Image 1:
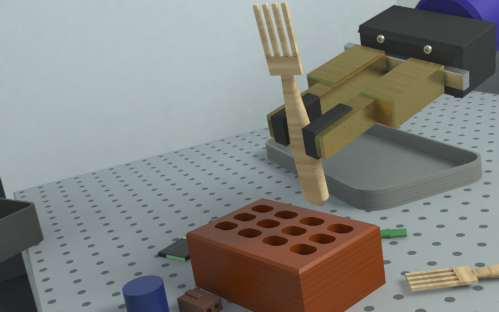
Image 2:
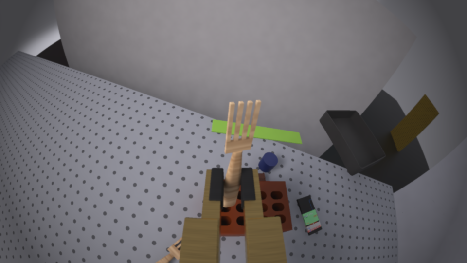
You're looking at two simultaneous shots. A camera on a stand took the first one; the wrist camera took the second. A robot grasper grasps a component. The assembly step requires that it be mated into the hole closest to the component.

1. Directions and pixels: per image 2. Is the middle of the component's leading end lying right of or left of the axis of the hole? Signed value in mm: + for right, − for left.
1.3

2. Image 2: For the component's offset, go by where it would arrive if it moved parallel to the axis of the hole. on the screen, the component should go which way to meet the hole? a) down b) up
b

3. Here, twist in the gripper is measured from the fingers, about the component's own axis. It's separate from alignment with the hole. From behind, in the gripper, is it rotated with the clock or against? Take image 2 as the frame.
against

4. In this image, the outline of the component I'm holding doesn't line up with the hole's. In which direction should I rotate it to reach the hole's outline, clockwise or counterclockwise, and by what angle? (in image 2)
Clockwise, 16°.

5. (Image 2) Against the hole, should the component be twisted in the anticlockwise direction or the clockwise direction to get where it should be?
clockwise

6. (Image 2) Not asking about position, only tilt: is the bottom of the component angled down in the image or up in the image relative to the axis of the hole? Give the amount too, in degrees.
12° down

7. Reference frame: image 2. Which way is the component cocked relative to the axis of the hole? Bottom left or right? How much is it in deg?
6° right

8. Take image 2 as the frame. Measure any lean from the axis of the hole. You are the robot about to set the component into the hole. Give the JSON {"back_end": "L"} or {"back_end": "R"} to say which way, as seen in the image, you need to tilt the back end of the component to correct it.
{"back_end": "R"}

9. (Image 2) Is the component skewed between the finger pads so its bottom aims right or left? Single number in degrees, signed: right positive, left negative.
-6
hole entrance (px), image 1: [322, 238]
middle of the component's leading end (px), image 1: [317, 202]
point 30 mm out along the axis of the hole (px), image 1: [315, 190]
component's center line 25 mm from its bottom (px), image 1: [308, 165]
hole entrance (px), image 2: [223, 207]
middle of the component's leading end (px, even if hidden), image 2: [228, 204]
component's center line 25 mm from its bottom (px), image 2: [230, 192]
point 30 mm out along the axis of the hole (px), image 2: [228, 200]
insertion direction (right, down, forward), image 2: [-0.21, 0.61, 0.76]
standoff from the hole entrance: 21.7 mm
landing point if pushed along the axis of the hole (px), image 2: [224, 208]
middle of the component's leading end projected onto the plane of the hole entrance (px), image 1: [322, 237]
